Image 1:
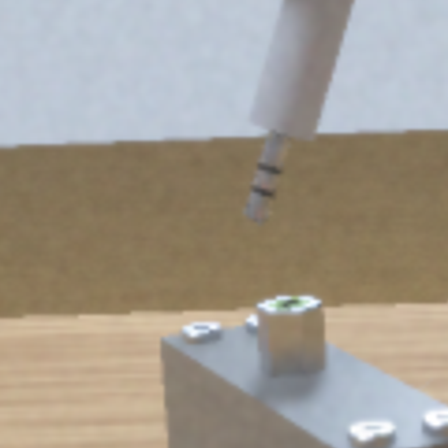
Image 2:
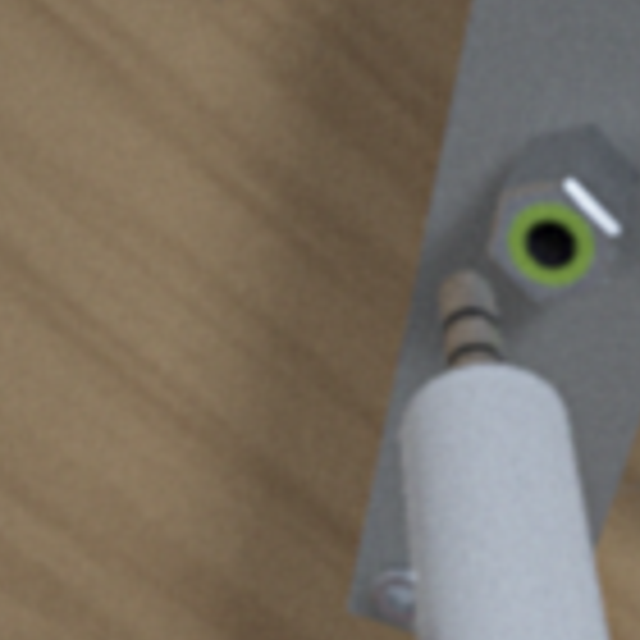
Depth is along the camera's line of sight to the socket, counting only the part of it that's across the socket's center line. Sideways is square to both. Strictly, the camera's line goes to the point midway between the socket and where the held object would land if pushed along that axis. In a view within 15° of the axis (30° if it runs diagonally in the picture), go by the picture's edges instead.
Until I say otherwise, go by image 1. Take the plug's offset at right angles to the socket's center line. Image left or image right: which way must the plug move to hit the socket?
Image right
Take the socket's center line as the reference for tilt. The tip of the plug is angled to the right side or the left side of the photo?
It is angled to the left side.
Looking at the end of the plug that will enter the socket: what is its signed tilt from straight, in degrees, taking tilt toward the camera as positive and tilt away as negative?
2°
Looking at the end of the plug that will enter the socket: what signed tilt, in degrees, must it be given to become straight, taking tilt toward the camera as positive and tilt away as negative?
-2°
